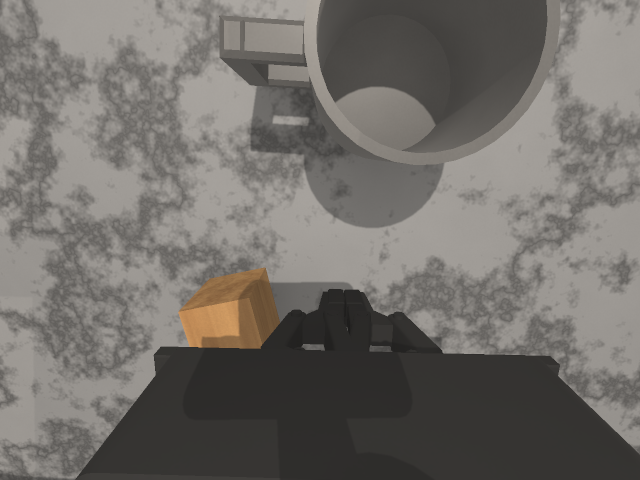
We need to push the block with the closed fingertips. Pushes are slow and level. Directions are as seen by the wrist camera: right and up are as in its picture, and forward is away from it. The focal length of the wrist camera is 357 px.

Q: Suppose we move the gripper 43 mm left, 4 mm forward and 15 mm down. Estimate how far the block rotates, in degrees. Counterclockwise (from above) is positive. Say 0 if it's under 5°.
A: -15
